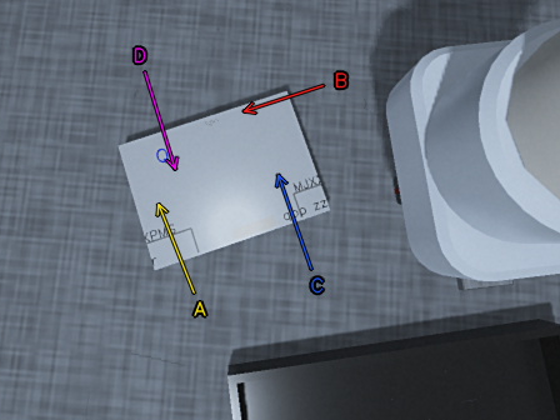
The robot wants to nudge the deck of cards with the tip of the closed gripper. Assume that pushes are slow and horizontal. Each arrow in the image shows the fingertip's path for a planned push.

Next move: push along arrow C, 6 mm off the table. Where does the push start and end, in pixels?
From (311, 269) to (278, 175)

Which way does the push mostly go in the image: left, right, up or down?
up

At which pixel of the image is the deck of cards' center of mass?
(223, 179)

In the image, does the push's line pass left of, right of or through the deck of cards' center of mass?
Right of it

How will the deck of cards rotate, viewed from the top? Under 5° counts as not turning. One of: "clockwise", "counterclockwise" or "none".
counterclockwise
